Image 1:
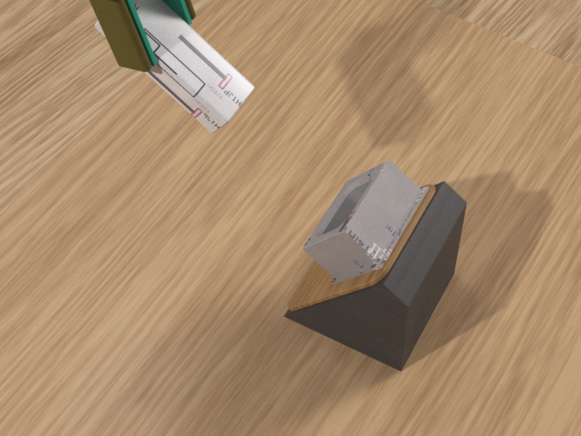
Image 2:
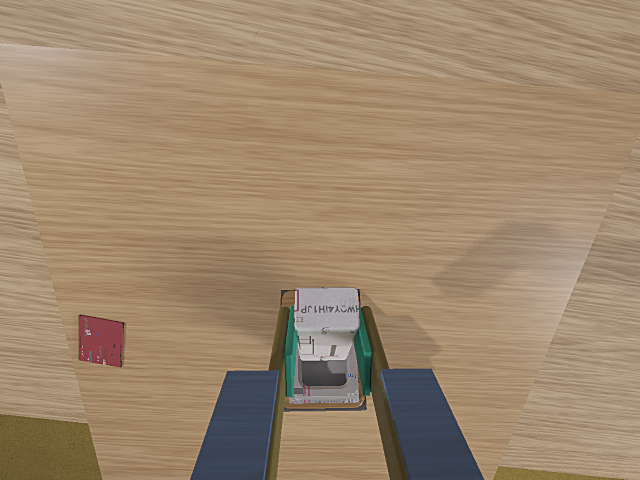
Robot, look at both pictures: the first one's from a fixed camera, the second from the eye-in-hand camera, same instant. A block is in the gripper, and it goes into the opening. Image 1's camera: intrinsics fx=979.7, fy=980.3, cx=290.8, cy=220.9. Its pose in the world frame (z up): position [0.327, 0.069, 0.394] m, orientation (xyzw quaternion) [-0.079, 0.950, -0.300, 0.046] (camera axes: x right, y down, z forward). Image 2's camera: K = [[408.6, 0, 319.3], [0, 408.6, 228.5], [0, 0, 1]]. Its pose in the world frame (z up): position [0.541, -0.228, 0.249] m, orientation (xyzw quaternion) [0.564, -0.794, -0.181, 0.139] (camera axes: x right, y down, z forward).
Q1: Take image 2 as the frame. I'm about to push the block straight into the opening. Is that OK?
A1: Yes. It's lined up and straight, so push it straight in.
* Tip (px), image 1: [234, 110]
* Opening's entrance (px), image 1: [345, 204]
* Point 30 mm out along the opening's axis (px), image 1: [293, 157]
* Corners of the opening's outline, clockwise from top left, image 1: [347, 187], [374, 173], [343, 223], [316, 234]
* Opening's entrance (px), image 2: [324, 367]
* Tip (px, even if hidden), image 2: [323, 344]
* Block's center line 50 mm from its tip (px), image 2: [325, 317]
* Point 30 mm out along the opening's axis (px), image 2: [325, 359]
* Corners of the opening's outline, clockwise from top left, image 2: [301, 350], [346, 349], [348, 385], [301, 385]
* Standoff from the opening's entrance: 60.9 mm
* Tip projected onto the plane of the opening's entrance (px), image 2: [321, 364]
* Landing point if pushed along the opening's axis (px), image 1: [340, 208]
